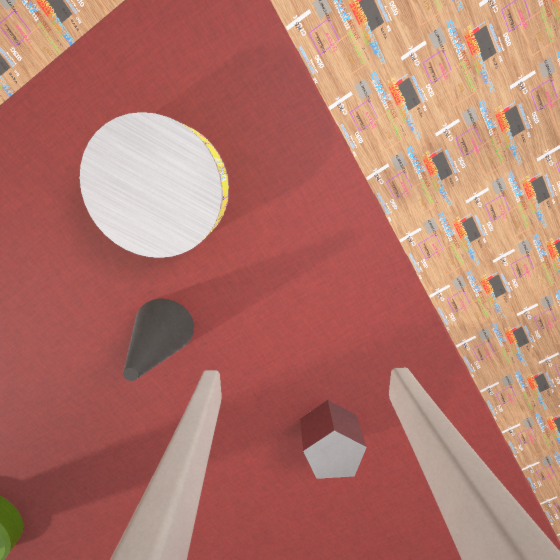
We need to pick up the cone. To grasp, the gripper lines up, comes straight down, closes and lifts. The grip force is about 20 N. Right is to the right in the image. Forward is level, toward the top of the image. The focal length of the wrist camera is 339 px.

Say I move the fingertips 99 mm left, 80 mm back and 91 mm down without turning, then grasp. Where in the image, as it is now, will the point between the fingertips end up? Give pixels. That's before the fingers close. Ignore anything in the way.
[153, 402]

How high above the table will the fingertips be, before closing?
46 mm

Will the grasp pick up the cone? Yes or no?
No

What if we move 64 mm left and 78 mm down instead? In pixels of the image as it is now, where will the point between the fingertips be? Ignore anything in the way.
[188, 305]

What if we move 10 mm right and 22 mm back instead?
[328, 428]
